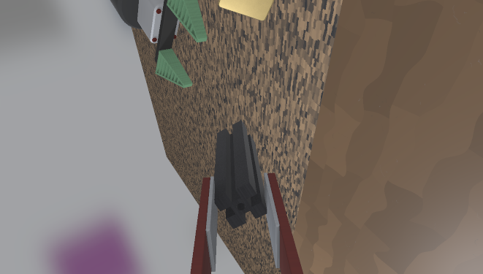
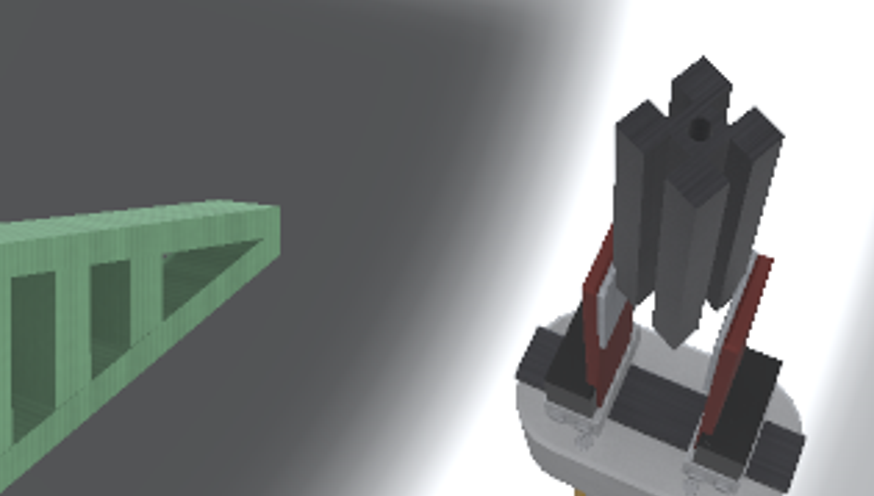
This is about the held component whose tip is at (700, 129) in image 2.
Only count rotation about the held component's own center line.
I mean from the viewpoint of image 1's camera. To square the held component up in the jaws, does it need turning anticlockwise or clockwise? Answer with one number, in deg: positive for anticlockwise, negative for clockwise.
-26

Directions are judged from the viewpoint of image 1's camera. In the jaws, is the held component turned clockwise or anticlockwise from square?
anticlockwise

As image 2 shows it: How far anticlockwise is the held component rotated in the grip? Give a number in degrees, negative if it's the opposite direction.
-26

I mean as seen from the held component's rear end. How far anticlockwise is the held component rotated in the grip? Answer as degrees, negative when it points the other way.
+26
